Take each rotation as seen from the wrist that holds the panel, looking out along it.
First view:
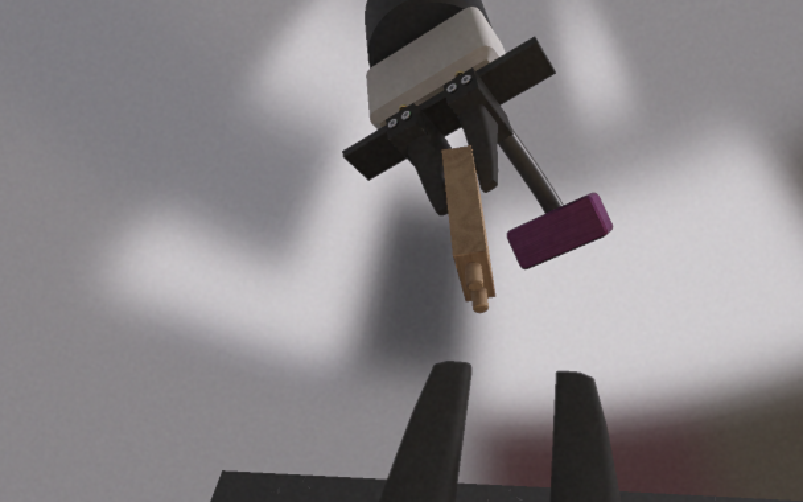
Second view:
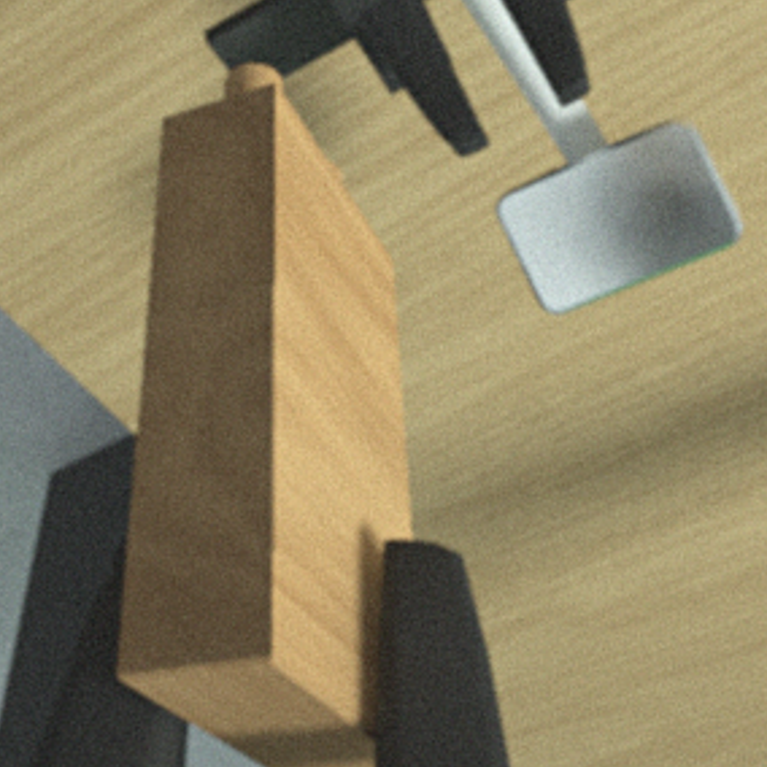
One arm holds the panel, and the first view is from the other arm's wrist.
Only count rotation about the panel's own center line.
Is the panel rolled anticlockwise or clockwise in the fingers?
Anticlockwise
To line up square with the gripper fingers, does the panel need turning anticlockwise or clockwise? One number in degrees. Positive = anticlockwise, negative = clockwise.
-22
